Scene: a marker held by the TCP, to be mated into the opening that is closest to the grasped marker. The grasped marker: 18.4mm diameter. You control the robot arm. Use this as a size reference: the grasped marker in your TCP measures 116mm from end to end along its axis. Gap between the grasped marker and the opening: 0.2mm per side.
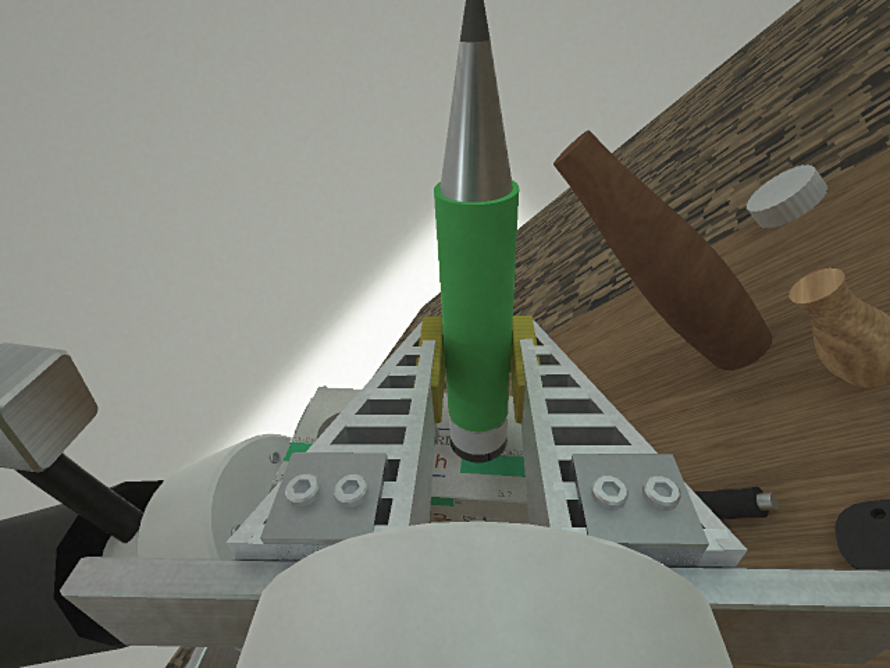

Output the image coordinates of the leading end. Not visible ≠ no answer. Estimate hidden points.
(478, 433)
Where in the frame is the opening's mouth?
(478, 439)
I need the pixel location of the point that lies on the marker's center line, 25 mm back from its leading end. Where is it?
(477, 376)
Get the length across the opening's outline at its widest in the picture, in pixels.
57
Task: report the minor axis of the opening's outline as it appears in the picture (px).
45
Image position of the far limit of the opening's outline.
(478, 417)
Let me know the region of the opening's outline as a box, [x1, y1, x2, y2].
[449, 417, 507, 462]
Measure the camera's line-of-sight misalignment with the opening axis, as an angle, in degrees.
40
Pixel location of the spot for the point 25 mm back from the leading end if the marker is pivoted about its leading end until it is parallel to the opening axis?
(477, 376)
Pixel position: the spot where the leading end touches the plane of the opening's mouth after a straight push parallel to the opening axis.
(478, 439)
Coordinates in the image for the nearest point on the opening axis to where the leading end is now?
(478, 433)
